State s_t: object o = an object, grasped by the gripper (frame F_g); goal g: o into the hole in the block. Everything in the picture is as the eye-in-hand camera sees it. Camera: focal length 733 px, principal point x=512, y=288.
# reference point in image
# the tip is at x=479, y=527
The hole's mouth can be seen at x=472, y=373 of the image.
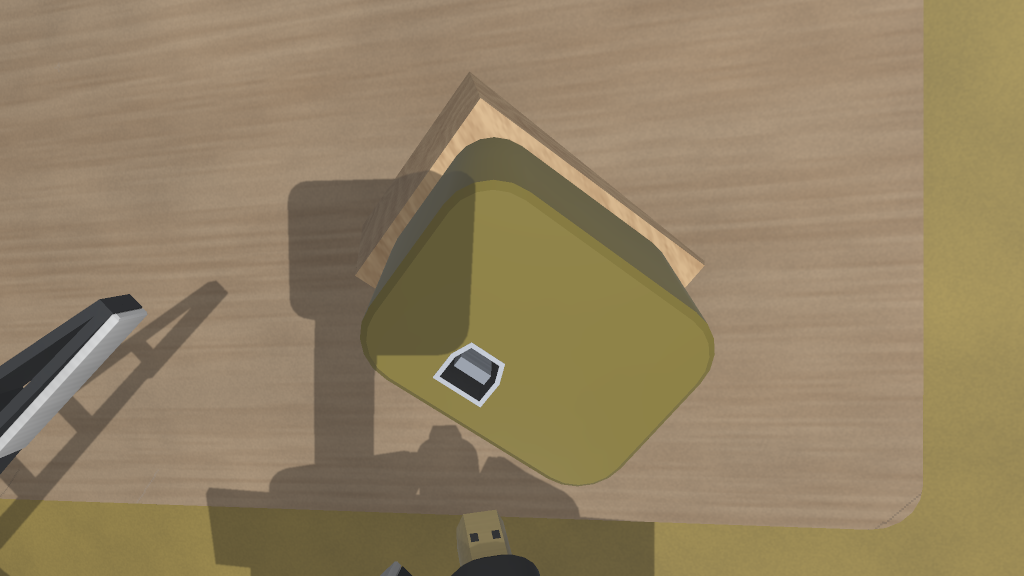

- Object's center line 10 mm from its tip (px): x=489, y=573
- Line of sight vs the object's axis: 45 degrees
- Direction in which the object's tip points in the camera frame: [-0.20, -0.44, 0.88]

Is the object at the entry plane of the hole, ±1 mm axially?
No
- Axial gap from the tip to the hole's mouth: 12 mm
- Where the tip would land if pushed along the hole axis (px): x=481, y=482
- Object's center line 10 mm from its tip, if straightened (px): x=478, y=570
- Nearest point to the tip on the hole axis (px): x=469, y=410

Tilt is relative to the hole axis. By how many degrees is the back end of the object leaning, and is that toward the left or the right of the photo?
11°, toward the right.

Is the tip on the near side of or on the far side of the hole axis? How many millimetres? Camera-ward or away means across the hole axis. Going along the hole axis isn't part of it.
23 mm to the far side

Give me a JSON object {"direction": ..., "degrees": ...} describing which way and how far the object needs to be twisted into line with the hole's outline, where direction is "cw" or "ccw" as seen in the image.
{"direction": "cw", "degrees": 37}

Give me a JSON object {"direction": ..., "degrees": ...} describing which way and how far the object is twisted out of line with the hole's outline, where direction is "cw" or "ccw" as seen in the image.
{"direction": "ccw", "degrees": 37}

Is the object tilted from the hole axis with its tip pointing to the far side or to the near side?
Near side

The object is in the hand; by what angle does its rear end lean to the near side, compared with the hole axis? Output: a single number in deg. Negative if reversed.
-4
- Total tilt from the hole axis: 11 degrees
